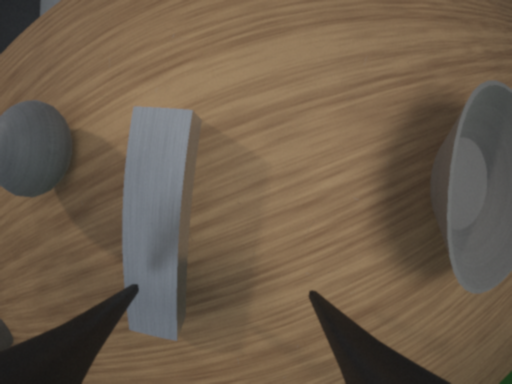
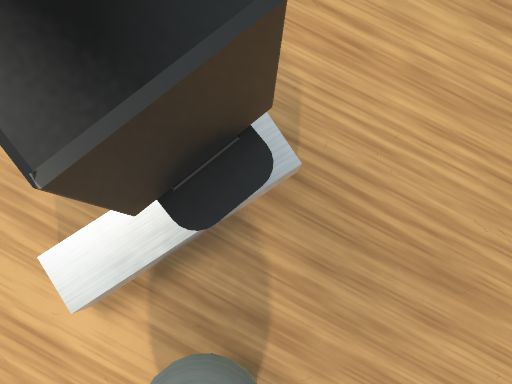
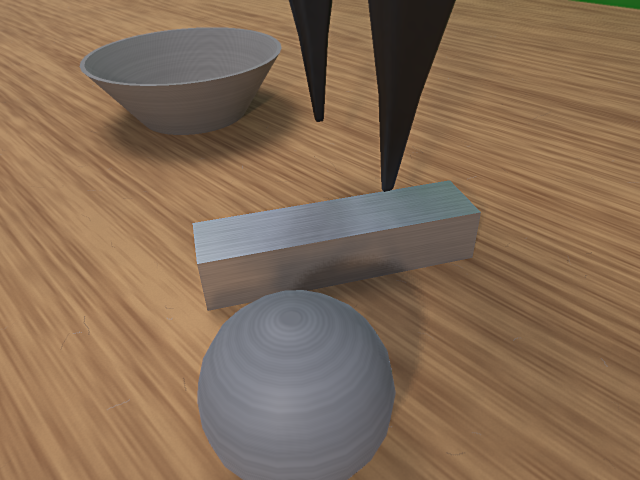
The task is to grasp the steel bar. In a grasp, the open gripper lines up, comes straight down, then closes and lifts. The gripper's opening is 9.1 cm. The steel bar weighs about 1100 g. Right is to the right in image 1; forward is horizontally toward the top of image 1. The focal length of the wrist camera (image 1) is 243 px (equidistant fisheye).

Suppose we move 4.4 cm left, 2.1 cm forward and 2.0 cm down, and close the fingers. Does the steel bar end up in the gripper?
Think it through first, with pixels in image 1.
Open fingertips: (87, 235) and (225, 246)
Their height above the table: 2.2 cm
Way in: clear.
The fingers overlap it by 0.7 cm from their tips.
Width at the pads: 3.4 cm
Once gripped, the pads press on it about 5° from head-on.
Weight: about 1100 g
Center of mass: (157, 231), 0.5 cm horizontally from the middle of where it's gripped
The pads can hold that.
Answer: Yes

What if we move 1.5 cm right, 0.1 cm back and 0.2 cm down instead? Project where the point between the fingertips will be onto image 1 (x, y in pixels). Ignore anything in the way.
(249, 294)

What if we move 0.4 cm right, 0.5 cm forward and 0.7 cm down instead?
(229, 279)

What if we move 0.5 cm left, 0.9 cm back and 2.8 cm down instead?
(218, 284)

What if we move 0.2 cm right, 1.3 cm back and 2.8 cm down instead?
(229, 290)

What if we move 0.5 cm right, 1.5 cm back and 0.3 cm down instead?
(232, 314)

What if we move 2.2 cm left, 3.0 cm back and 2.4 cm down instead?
(194, 314)

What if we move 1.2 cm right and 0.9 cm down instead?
(244, 287)
